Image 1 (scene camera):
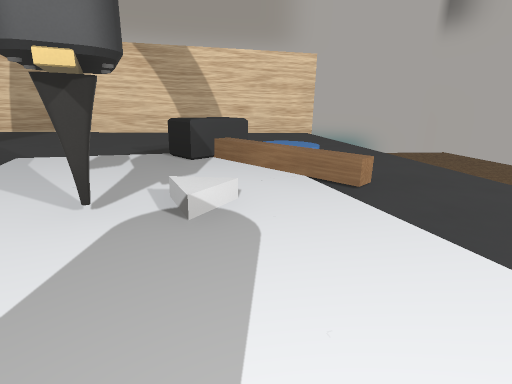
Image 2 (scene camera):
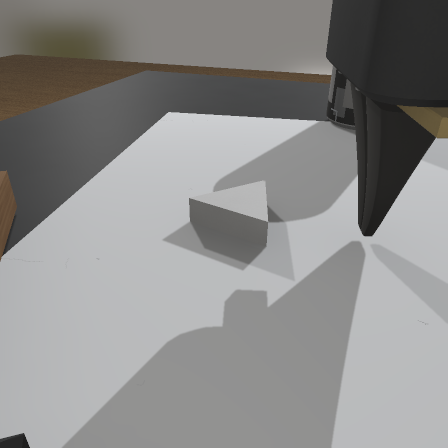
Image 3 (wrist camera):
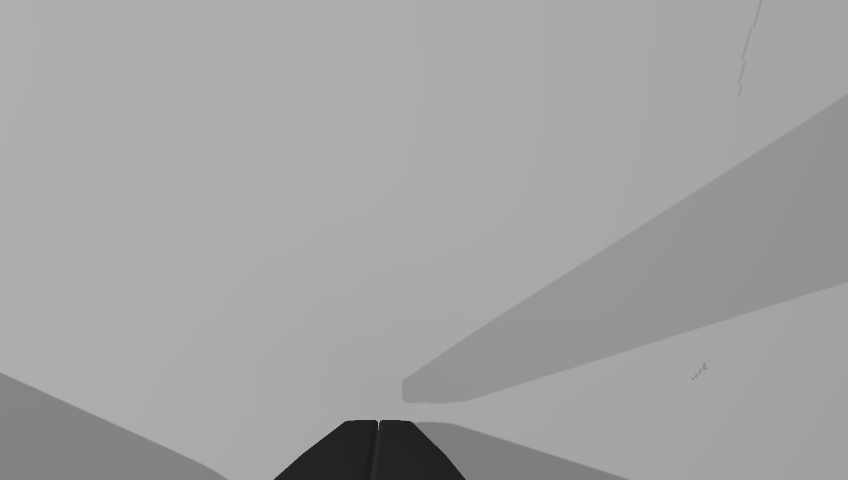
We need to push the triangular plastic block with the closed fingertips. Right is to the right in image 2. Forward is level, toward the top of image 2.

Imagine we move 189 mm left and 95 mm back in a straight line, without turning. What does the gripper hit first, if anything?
The mallet
